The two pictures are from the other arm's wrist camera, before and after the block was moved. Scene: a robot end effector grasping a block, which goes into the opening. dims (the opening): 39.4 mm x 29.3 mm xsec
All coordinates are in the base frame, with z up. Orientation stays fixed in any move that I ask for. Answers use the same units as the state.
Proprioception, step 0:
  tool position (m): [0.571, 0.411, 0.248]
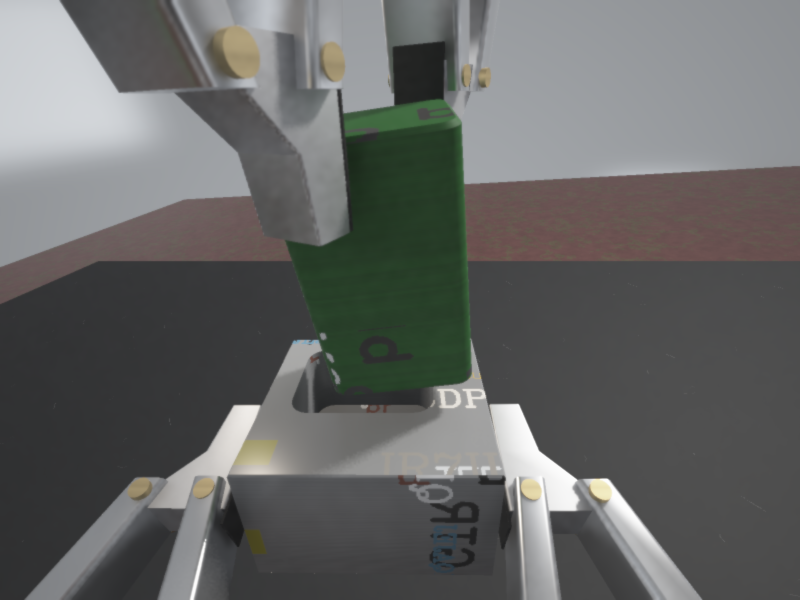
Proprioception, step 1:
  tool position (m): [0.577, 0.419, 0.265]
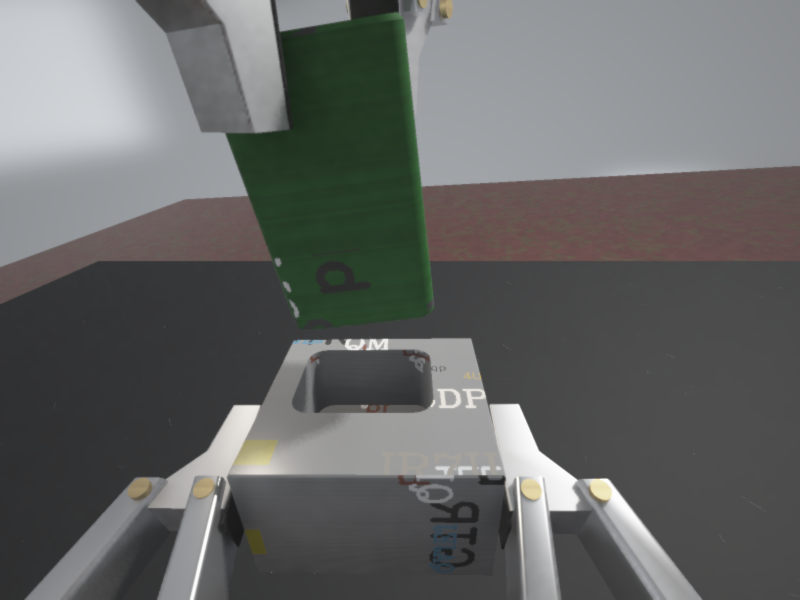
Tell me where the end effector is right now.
[0.577, 0.419, 0.265]
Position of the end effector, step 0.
[0.571, 0.411, 0.248]
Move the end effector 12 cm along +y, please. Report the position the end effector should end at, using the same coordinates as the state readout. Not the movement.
[0.577, 0.539, 0.265]
